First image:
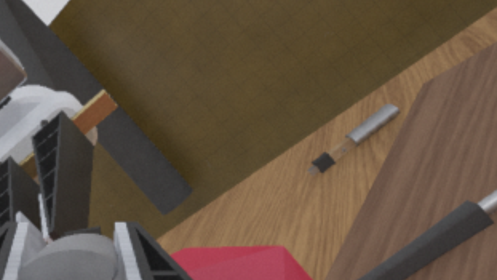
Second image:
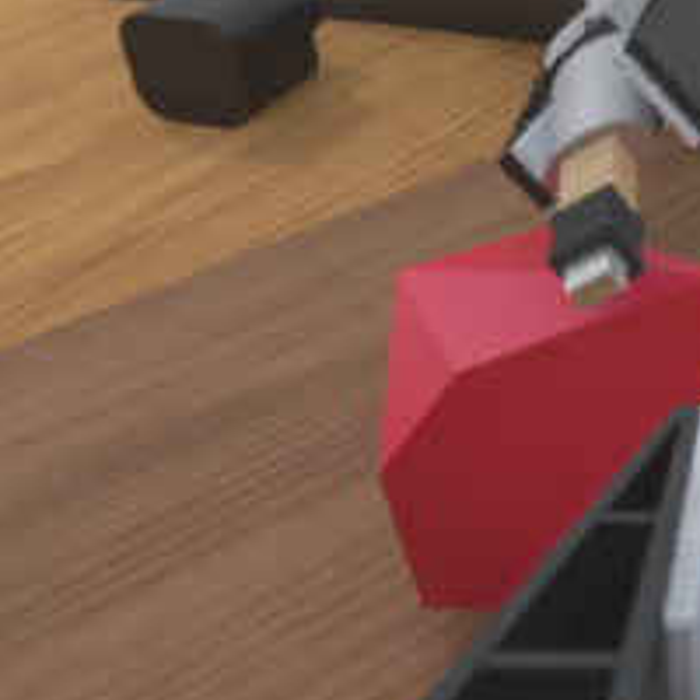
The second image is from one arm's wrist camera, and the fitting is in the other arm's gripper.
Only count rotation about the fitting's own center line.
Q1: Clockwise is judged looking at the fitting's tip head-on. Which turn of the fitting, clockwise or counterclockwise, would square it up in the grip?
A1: counterclockwise
